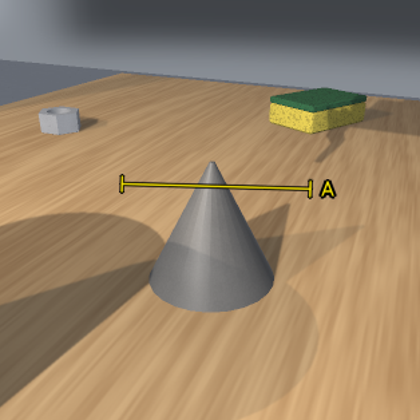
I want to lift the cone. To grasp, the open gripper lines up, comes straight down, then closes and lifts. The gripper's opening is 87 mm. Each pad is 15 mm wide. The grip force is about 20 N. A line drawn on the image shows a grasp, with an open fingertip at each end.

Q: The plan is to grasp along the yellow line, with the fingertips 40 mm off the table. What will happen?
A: It slips out as the fingers close.
